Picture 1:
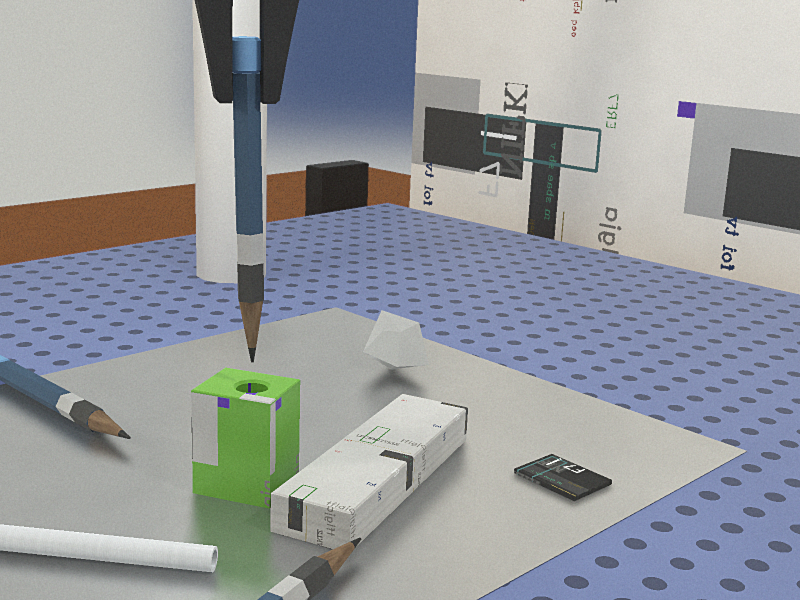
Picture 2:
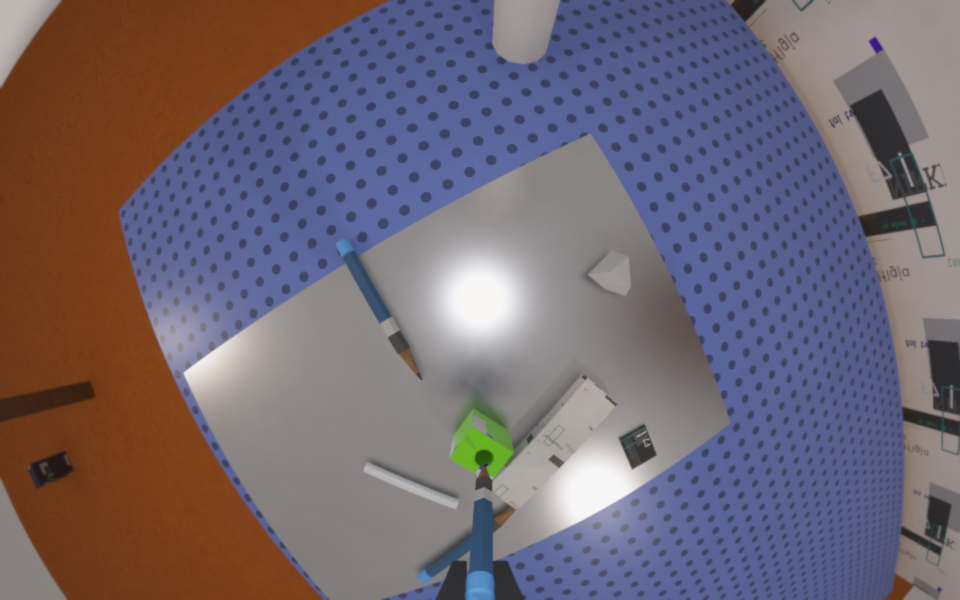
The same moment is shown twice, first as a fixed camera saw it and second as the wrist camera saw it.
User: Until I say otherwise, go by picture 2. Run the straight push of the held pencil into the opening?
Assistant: Yes. It's lined up and straight, so guide it straight in.
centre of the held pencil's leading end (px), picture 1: [252, 362]
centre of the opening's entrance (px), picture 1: [252, 386]
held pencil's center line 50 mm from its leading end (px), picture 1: [249, 233]
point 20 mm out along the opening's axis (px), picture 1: [252, 336]
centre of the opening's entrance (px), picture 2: [484, 458]
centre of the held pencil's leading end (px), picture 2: [484, 465]
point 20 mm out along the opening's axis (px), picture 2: [484, 471]
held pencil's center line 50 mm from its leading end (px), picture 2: [483, 505]
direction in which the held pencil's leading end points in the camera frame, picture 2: [0.02, -0.02, 1.00]
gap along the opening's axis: 9.7 mm
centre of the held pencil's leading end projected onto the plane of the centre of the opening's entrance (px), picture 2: [484, 458]
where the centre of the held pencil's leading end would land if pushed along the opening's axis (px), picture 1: [252, 386]
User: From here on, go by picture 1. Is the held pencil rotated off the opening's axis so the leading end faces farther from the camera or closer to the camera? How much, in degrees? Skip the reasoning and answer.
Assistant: farther, 1.2 deg
